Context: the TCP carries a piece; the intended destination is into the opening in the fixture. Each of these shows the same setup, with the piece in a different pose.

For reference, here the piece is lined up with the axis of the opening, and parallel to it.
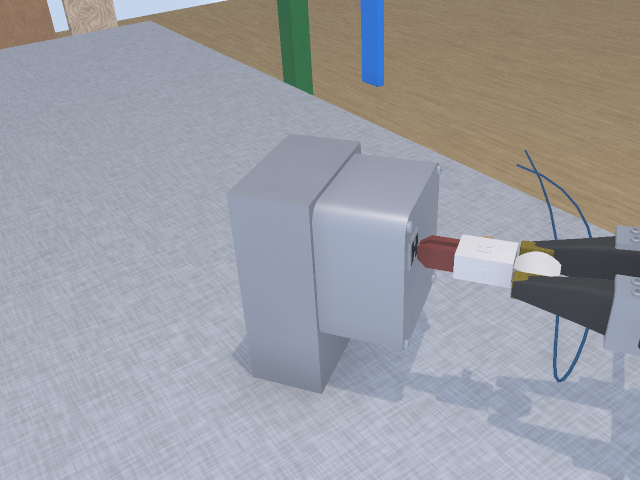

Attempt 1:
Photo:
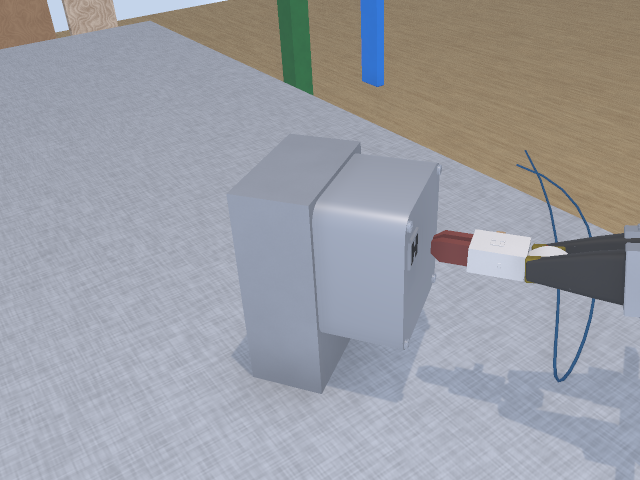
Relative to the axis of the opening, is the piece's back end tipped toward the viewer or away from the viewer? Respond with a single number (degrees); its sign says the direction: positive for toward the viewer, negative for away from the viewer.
0
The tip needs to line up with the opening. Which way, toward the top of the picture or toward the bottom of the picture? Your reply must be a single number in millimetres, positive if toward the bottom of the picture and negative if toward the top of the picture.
3.9
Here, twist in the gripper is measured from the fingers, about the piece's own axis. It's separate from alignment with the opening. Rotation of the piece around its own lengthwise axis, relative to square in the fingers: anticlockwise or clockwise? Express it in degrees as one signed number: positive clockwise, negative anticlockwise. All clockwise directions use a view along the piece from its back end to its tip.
-18

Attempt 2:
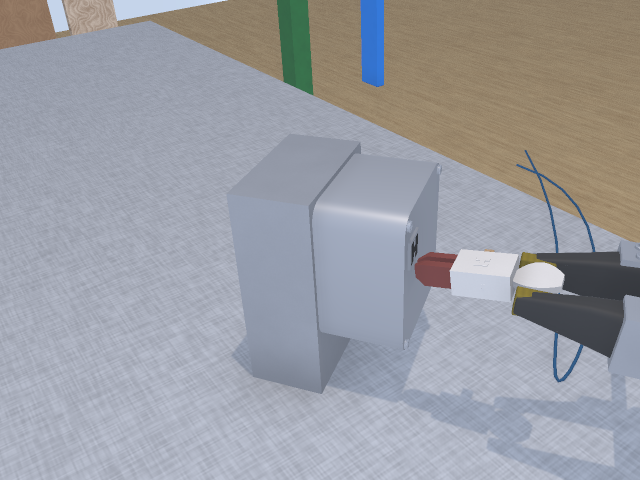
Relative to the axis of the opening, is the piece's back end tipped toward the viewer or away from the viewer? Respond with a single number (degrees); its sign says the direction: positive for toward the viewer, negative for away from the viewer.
8
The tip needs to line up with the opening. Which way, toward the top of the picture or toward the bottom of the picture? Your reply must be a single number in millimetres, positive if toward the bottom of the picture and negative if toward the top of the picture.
-9.1
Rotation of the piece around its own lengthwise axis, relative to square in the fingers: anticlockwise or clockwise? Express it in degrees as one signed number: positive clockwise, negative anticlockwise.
1

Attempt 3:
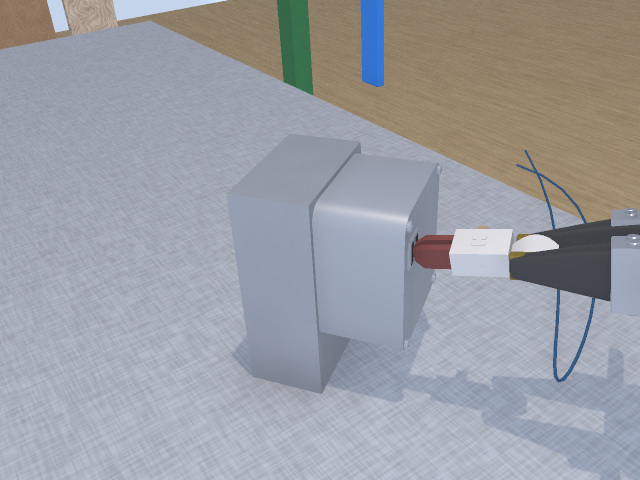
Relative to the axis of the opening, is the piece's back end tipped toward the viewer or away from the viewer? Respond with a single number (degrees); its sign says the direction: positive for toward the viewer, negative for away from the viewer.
4
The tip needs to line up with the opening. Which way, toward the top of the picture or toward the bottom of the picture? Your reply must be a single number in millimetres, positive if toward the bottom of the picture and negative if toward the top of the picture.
-1.2
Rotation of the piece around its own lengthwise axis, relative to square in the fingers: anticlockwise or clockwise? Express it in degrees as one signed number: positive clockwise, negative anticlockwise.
-20

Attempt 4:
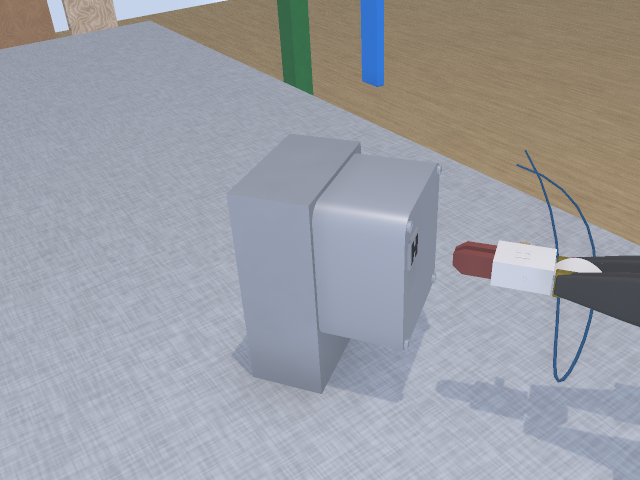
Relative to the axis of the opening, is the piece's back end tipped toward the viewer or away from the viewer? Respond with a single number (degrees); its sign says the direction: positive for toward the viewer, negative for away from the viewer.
0
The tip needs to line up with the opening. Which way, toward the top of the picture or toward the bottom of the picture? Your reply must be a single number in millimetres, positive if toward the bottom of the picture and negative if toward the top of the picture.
-0.2
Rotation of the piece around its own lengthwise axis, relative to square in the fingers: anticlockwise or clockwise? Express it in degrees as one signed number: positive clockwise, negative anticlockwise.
-19

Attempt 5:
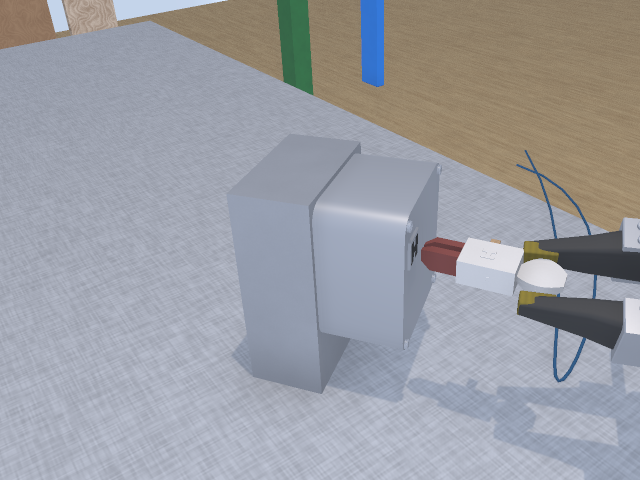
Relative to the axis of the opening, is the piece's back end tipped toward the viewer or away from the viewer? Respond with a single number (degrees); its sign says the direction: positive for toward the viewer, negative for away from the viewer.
5
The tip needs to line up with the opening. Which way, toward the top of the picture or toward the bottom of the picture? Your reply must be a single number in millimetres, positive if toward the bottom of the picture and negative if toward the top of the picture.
-0.5
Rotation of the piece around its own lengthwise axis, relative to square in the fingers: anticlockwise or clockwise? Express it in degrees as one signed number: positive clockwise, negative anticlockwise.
17

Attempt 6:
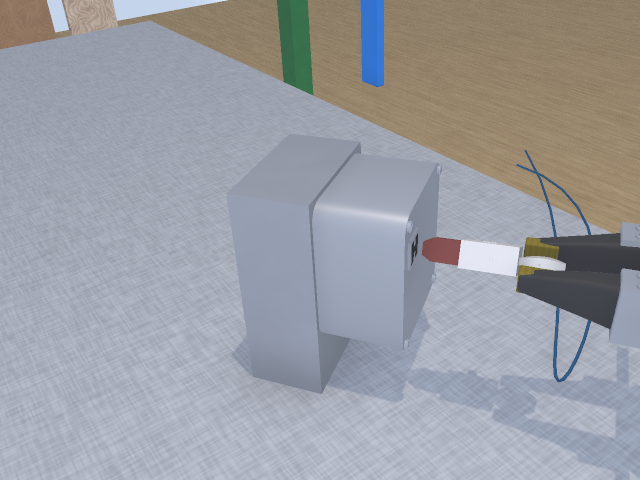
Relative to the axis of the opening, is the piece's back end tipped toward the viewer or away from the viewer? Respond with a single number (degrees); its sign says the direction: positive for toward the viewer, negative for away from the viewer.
2
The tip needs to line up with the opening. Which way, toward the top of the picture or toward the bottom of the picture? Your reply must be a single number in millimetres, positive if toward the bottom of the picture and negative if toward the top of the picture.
1.4
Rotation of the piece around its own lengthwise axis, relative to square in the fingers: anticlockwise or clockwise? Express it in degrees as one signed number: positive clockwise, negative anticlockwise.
30

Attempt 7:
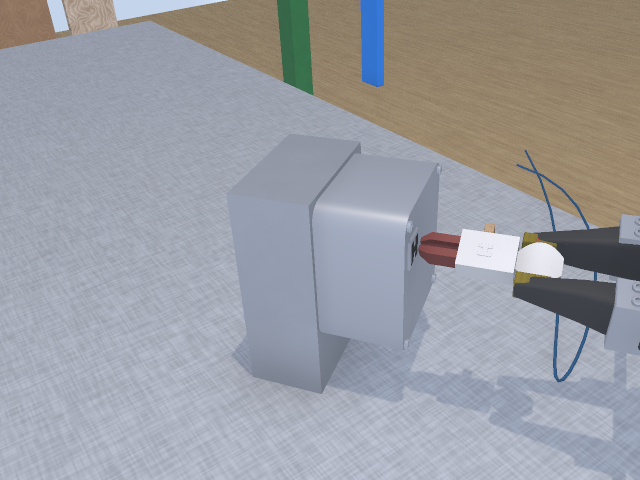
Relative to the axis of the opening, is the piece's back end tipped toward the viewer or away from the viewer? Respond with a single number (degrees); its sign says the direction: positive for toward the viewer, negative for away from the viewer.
0
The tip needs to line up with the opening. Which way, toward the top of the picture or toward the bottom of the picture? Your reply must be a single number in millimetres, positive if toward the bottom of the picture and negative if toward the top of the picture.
1.7
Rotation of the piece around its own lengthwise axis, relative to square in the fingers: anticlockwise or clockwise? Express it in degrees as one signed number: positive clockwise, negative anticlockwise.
-19
